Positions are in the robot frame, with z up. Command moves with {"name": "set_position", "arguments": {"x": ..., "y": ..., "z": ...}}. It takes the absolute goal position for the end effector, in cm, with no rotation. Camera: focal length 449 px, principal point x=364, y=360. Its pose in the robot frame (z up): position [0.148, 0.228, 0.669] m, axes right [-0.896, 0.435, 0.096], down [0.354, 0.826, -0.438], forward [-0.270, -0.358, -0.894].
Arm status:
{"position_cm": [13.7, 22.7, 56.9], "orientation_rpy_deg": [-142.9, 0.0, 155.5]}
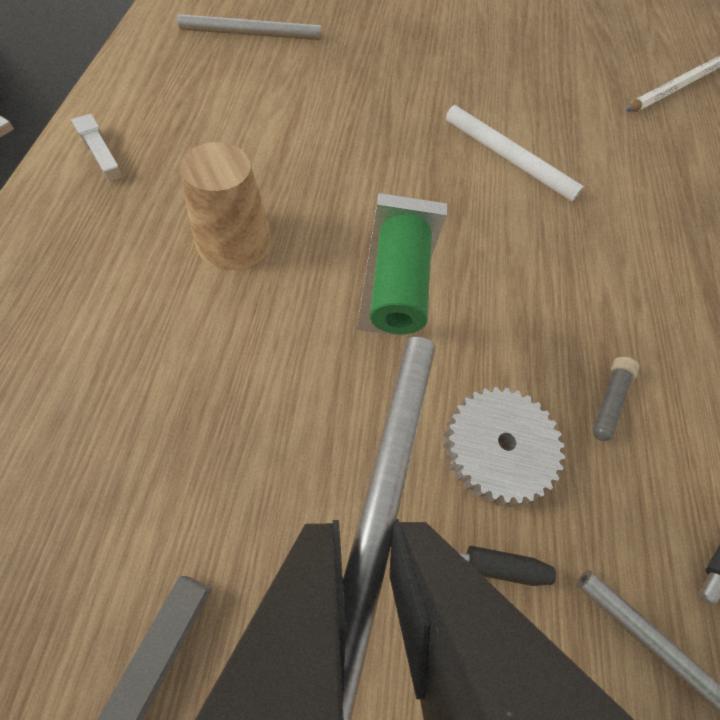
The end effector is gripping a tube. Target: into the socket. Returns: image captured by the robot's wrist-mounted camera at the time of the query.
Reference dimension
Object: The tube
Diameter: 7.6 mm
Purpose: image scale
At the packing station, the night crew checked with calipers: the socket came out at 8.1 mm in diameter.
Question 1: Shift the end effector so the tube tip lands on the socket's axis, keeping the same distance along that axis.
{"name": "set_position", "arguments": {"x": 14.1, "y": 22.4, "z": 55.8}}
